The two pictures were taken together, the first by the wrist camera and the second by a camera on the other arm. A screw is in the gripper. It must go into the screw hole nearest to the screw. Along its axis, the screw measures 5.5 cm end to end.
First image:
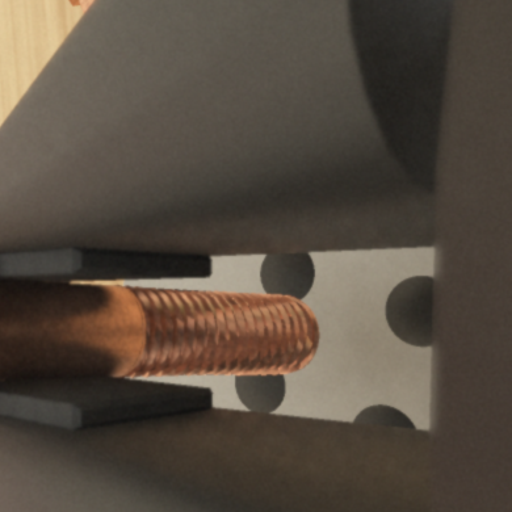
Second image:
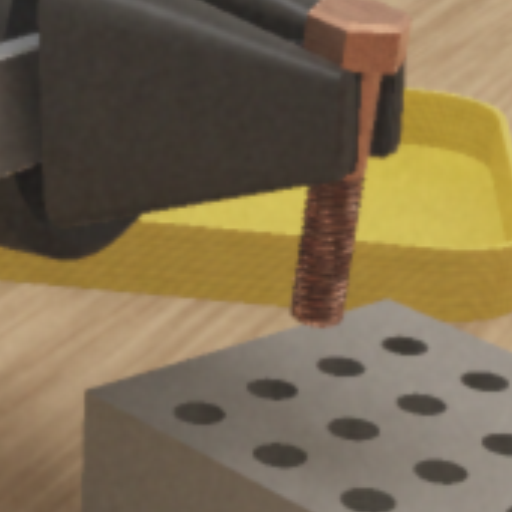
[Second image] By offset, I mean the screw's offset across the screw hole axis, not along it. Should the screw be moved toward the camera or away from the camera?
toward the camera
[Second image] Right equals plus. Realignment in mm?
-4.1 mm
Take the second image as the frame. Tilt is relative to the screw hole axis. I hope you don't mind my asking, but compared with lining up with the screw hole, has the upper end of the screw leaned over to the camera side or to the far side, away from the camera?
Camera side
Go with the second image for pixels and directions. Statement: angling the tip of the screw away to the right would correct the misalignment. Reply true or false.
true
